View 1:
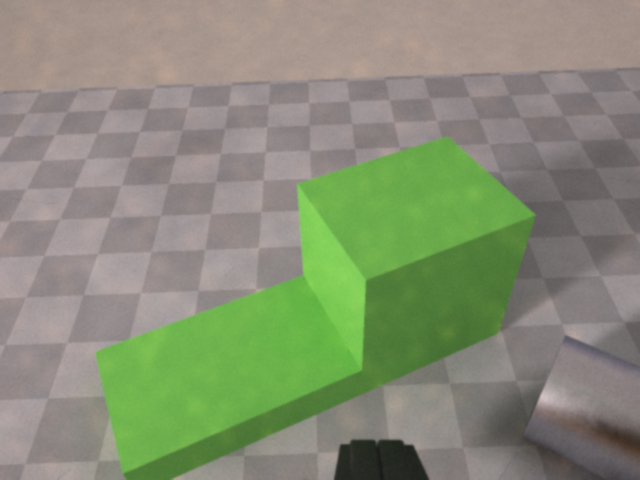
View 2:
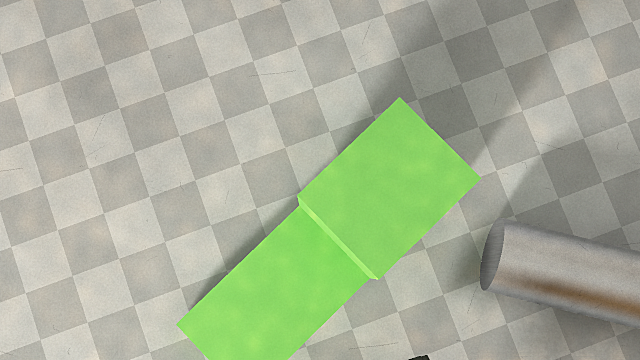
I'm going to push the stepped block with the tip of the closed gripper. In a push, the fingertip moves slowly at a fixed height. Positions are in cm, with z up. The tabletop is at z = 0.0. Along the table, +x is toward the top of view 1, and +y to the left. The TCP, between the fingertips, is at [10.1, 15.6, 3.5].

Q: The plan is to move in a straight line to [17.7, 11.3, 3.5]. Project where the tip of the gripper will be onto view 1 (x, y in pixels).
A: [481, 260]

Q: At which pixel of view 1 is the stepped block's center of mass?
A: [360, 291]

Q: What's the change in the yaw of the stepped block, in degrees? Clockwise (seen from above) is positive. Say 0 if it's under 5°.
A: -14

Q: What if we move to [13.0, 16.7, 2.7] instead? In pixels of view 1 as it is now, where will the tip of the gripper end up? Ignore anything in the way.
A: [333, 390]

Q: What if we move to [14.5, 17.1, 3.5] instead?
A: [321, 335]
